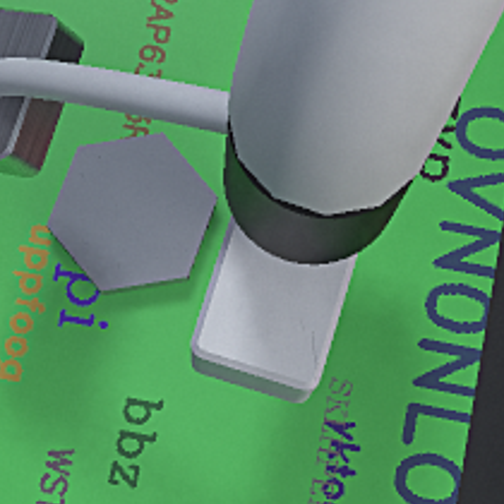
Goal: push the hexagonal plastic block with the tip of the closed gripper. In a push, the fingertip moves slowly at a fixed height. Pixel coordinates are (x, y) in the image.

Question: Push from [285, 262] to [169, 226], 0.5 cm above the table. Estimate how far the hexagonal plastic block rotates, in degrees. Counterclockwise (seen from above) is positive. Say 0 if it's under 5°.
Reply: 0
